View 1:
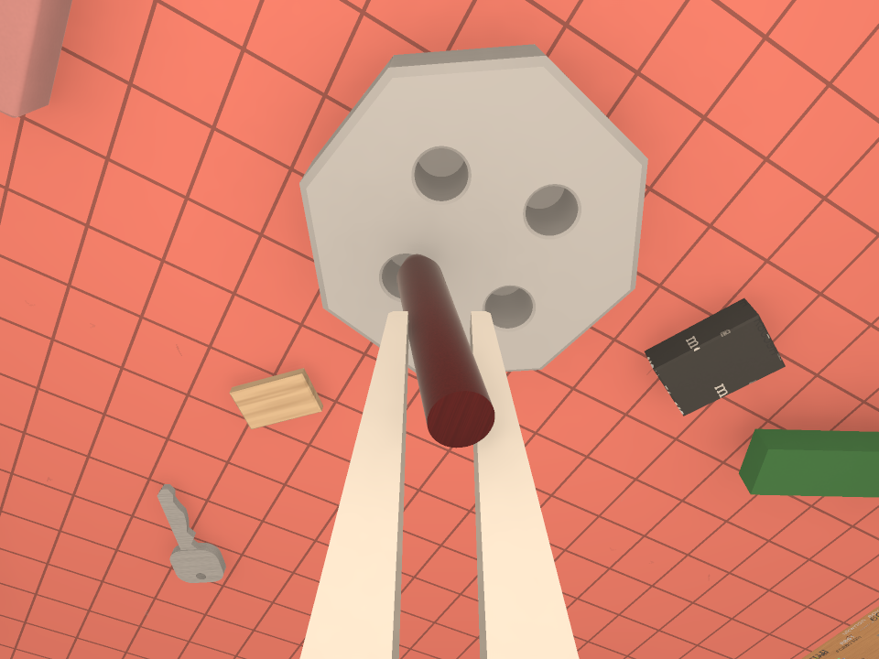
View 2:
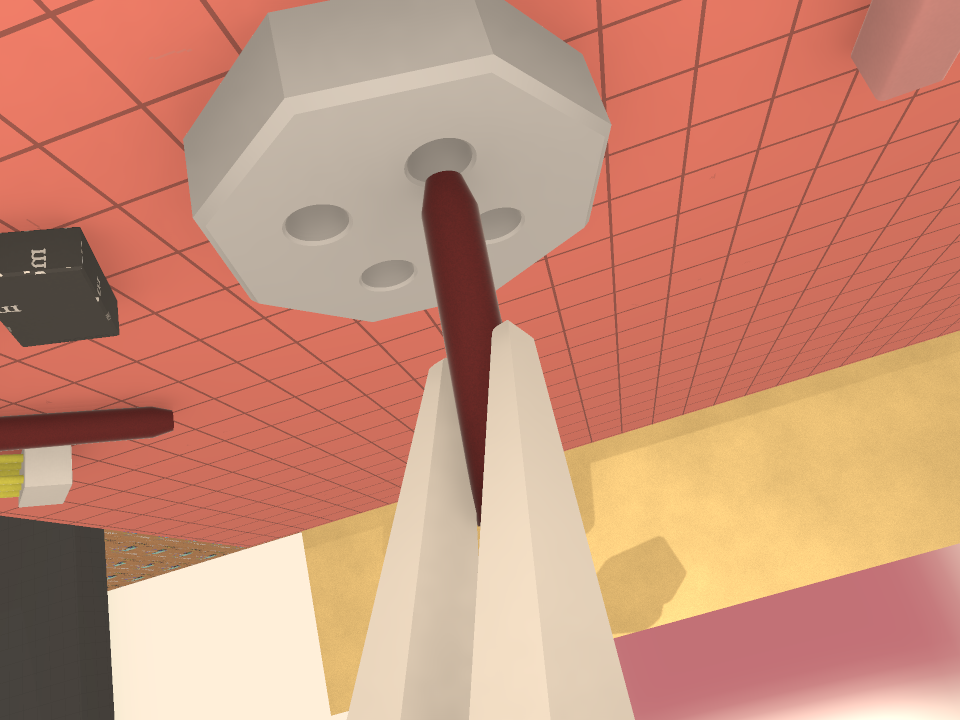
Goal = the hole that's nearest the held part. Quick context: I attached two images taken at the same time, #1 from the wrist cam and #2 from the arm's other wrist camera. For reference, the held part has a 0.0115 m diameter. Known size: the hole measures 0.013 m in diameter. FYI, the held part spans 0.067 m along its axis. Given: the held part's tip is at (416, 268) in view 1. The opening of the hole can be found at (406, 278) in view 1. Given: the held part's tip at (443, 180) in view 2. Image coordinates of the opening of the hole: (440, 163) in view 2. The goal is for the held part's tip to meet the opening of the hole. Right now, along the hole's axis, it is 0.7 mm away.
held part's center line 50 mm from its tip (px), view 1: (445, 366)
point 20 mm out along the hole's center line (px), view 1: (402, 316)
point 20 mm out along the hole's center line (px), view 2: (465, 250)
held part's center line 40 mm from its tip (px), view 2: (480, 372)
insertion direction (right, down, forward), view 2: [-0.25, -0.90, 0.36]
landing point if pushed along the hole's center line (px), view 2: (443, 177)
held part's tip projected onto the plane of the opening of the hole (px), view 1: (416, 266)
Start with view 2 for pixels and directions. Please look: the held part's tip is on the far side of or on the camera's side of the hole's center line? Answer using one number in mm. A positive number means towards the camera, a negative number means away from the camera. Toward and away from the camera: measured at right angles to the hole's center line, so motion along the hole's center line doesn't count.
-4
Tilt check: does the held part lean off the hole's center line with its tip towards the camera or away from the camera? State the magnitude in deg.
towards, 7°
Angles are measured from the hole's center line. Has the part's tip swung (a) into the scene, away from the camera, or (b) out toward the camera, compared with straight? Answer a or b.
b
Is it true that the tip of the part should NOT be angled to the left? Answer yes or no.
no
